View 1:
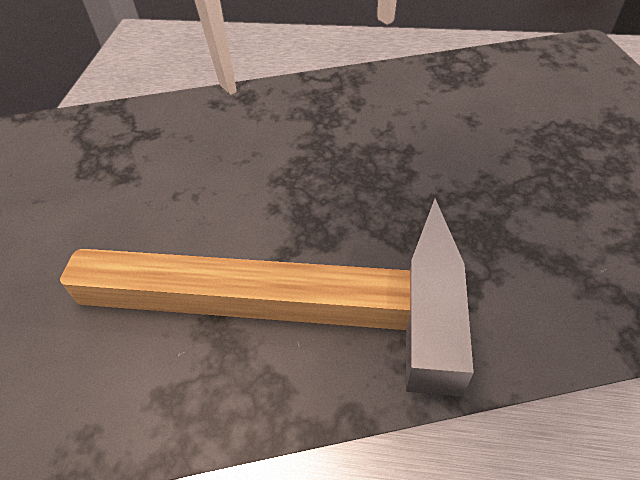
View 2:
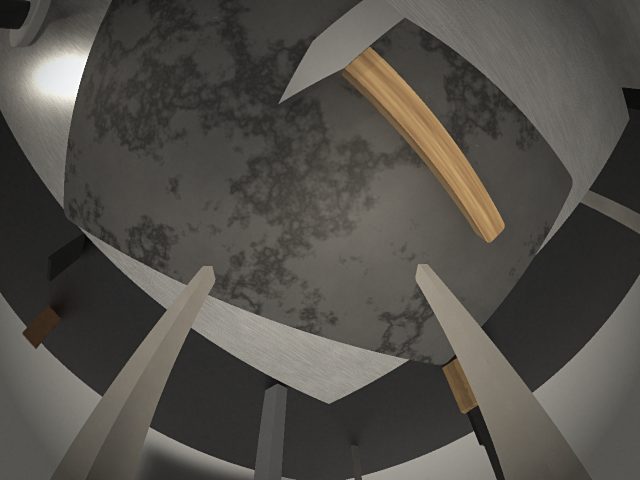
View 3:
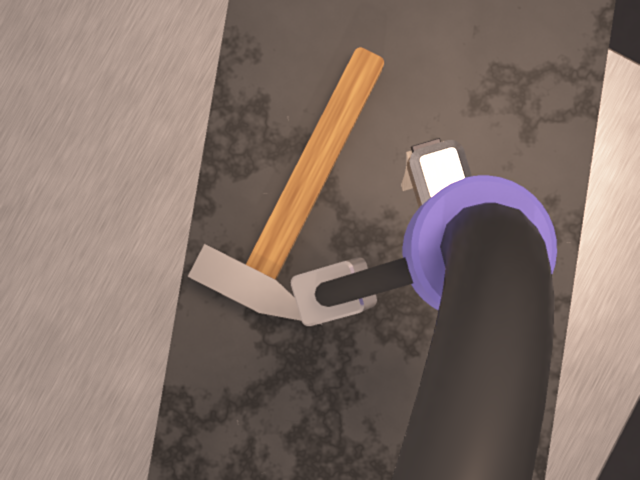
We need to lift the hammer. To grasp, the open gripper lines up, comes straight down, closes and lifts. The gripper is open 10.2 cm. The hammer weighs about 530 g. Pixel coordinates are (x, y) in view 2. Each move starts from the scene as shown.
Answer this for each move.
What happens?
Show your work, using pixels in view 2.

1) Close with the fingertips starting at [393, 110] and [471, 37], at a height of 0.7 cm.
Way in: a finger hits the hammer at [399, 116].
Answer: A finger hits the hammer on the way in.

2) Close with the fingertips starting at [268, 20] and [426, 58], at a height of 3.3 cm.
Way in: clear.
Between the pads: nothing. They close 0.5 cm short of it.
Answer: The fingers miss it, and close on air.
